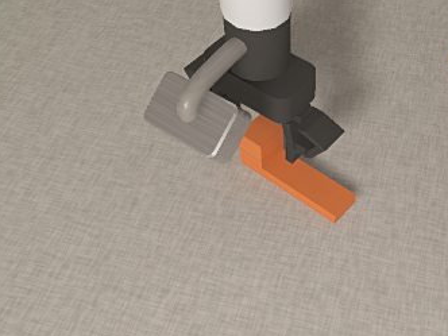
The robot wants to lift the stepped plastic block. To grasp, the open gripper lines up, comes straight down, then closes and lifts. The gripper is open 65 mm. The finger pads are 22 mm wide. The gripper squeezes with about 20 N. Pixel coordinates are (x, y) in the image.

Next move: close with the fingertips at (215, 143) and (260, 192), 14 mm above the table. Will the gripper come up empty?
Yes
